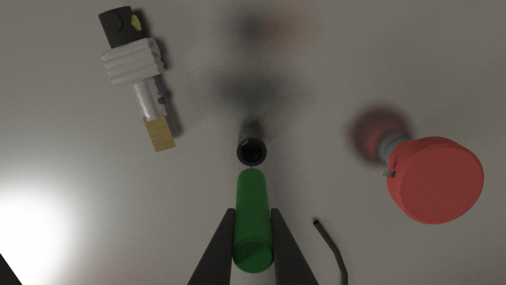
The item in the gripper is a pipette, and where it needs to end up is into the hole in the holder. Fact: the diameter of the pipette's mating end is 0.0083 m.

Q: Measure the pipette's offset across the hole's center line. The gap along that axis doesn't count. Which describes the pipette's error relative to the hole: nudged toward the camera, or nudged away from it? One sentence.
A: It's nudged away from the camera.
